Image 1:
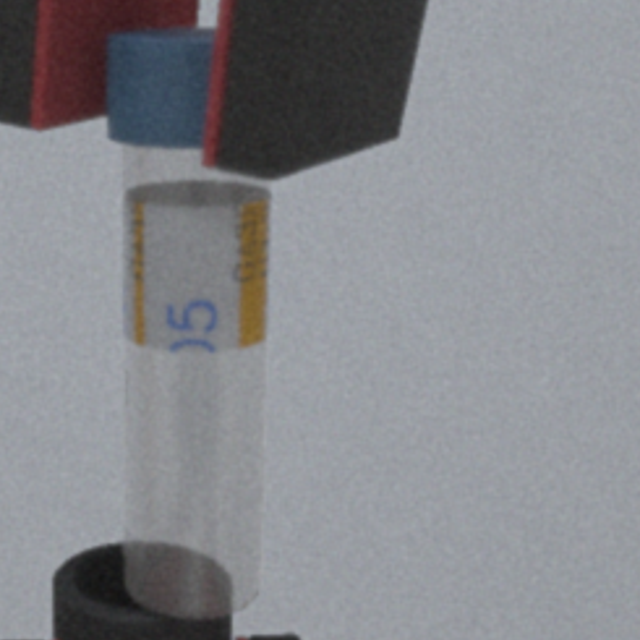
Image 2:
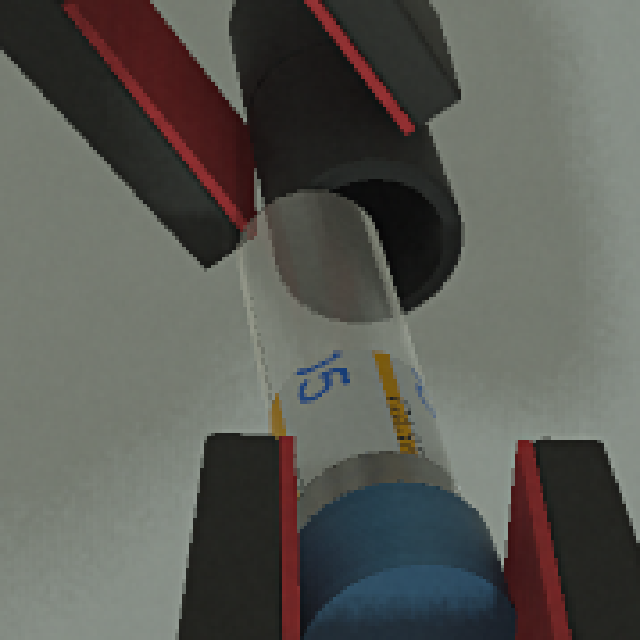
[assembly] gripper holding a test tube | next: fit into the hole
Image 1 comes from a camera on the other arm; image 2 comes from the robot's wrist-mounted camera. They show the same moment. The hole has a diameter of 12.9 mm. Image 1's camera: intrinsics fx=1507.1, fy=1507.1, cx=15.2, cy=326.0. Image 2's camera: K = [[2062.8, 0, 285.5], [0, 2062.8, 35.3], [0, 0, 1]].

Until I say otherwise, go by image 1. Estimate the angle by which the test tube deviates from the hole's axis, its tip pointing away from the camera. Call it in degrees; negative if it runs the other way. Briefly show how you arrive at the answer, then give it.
If it were straight, the test tube would be seen about 64° from end-on
It's seen about 65° from end-on
Its rear end leans 65 - 64 = 1° away from the camera, so its tip points towards the camera
So: -1
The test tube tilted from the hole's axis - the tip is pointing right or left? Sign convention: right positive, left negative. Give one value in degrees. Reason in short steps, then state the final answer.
Tip at (193,590)
30 mm back along its center line: (195,258)
If it were straight, that would be at (198,260)
The difference has a component of 2.9 px left
At about 12.17 px/mm, that's 2.9 / 12.17 = 0.2 mm
Its rear end leans asin(0.2 / 30) = 0° that way
So: 0
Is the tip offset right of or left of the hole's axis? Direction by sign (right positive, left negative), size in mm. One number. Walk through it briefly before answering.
Tip at (193,590), hole at (142,577)
Gap along the axis ≈ 0.3 mm
Pushed straight in, it lands at (193,593)
Its miss has a component of 51.2 px right
Scale that way ≈ 11.26 px/mm
Offset = 51.2 / 11.26 = 4.5 mm
So: 4.5
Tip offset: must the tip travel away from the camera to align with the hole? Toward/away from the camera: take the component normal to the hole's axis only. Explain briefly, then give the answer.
Image 1: tip at (193,590), hole at (142,577)
Image 2: tip at (306,246), hole at (369,245)
Let g be the gap along the axis, d the offset away from image 1's camera, and s the offset to the right in image 1
s ≈ 4.5 mm
In image 1 it looks -1.1 mm out along the axis: 0.9 g + 0.44 d - 0.01 s = -1.1
In image 2 it looks -1.3 mm out along the axis: 0.54 g + 0.81 d + 0.21 s = -1.3
Solving: g = 0.3 mm, d = -3.0 mm
So: yes
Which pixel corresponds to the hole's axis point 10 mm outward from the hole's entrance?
(142,474)
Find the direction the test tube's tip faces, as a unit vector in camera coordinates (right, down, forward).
[0.02, 0.96, 0.26]
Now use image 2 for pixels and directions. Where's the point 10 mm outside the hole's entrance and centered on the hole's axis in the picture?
(388,310)
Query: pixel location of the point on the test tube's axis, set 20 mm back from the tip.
(342,388)
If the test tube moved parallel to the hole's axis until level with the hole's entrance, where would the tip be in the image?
(306,244)
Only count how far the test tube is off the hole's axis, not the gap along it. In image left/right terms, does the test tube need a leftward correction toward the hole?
No
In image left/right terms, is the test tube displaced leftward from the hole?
Yes
